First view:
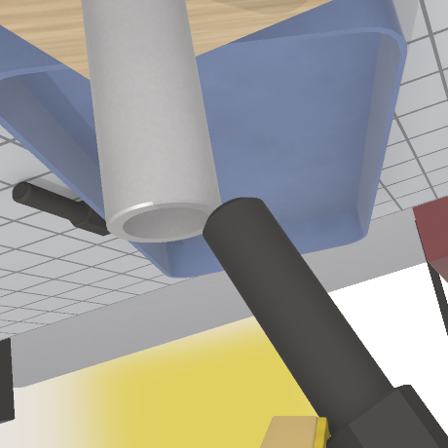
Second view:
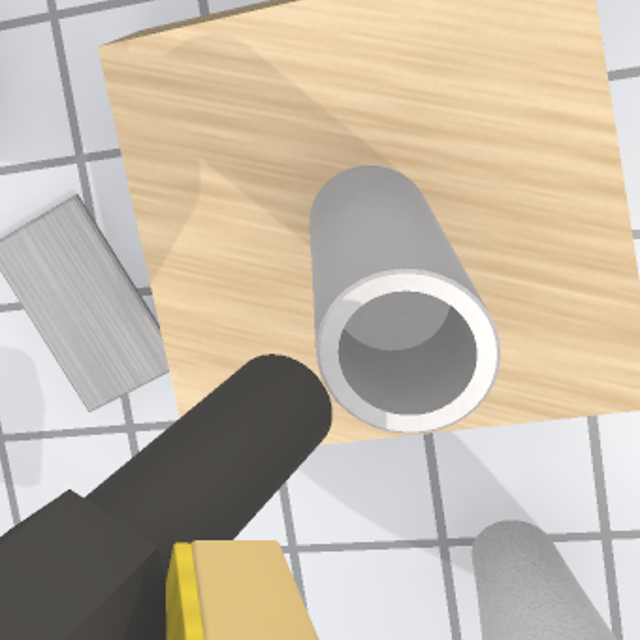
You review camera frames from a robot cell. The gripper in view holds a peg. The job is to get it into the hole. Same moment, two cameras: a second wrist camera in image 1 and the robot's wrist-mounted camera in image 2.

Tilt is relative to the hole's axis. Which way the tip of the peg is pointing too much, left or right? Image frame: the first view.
It points too much to the left.

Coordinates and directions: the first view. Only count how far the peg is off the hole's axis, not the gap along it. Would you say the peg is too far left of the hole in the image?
No

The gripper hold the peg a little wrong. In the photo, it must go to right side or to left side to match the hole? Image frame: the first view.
Left side

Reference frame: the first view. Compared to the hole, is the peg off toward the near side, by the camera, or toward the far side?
Toward the near side, 8.2 mm.

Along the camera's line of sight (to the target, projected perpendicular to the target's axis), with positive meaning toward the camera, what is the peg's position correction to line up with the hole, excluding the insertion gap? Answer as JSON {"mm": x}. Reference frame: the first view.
{"mm": -8.2}

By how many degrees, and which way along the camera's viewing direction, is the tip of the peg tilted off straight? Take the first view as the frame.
10° away from the camera

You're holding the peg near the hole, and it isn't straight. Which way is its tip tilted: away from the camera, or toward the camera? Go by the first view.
away
